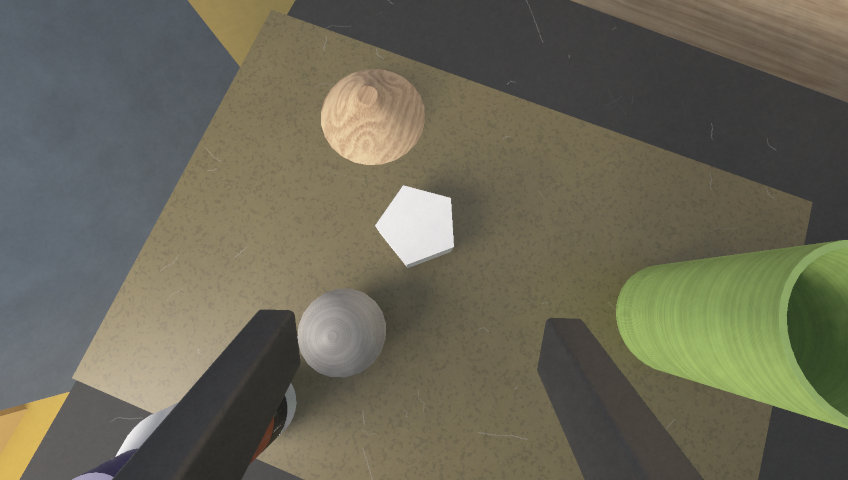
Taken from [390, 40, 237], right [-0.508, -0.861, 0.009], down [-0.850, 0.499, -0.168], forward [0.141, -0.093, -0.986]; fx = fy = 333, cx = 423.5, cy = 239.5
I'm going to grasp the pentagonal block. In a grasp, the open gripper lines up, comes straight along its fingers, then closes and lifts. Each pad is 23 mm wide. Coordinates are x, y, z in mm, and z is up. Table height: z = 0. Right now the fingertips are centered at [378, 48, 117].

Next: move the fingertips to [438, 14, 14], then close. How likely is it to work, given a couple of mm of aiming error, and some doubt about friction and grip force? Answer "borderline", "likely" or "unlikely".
likely

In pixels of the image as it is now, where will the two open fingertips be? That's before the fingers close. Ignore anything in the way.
[358, 215] and [479, 219]
